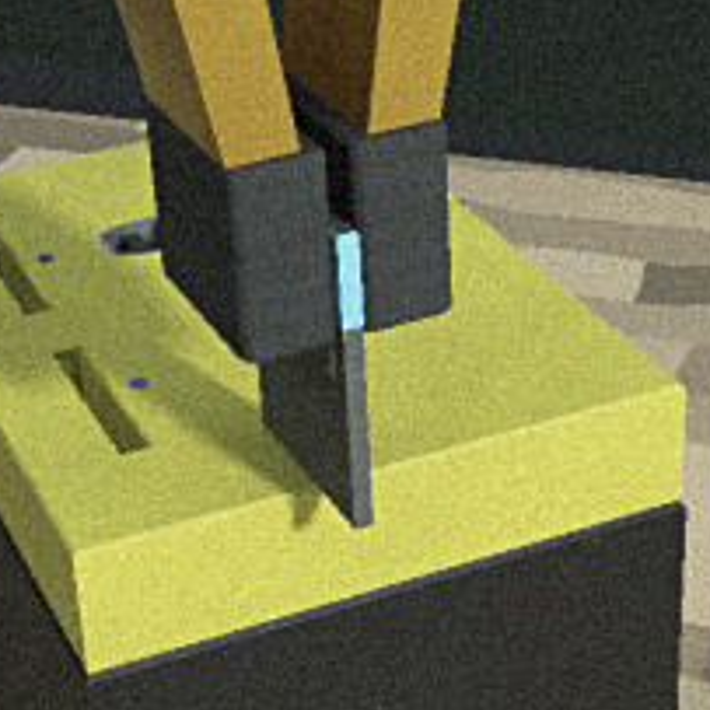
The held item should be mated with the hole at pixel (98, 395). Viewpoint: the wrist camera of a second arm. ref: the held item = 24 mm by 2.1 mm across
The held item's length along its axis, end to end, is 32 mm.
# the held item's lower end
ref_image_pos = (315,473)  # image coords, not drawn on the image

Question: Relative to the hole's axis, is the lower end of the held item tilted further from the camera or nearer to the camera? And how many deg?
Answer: Nearer, 1.5°
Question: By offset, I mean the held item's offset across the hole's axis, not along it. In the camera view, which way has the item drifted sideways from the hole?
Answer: To the right
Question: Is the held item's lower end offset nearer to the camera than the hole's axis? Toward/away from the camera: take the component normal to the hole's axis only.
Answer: Yes
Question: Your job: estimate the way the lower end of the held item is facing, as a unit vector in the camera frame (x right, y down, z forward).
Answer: [0.09, 0.88, 0.46]
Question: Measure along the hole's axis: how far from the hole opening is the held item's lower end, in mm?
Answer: 0.5 mm
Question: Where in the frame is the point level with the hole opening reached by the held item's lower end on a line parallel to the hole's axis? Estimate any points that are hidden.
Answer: (316,477)
